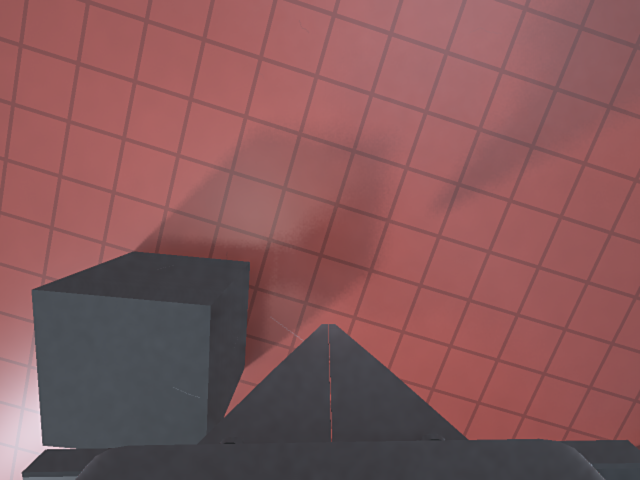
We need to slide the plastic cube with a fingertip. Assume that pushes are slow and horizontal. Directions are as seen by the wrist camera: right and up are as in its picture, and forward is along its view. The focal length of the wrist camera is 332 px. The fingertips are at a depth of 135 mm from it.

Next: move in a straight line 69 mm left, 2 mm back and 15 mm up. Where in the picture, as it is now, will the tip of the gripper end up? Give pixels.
(157, 292)

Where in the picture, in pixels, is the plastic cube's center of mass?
(163, 338)

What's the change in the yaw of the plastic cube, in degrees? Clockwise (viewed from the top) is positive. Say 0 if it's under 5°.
-34

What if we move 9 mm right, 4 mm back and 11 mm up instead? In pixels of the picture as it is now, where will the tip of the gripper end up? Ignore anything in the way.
(352, 304)

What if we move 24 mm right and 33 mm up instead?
(388, 248)

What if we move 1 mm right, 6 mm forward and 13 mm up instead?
(330, 295)

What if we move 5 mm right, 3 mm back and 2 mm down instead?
(342, 337)
